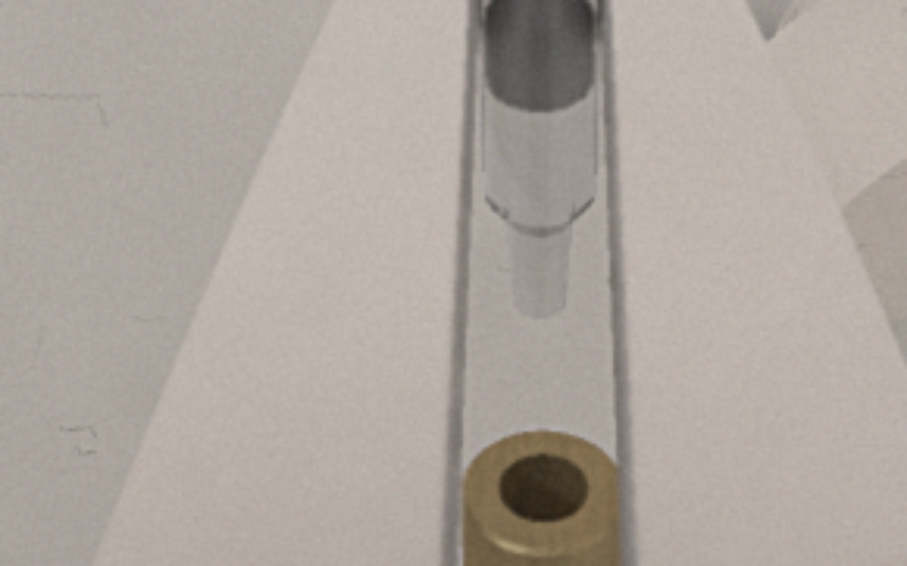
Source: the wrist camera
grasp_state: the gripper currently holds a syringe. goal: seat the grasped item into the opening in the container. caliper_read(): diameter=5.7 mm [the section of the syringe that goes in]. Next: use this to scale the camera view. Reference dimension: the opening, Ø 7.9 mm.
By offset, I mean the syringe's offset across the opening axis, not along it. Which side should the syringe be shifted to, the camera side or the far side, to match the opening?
The camera side, 5 mm.
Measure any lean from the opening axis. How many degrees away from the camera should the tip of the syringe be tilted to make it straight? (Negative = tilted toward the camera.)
-6°
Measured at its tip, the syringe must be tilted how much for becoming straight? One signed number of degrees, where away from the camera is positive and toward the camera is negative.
-6°
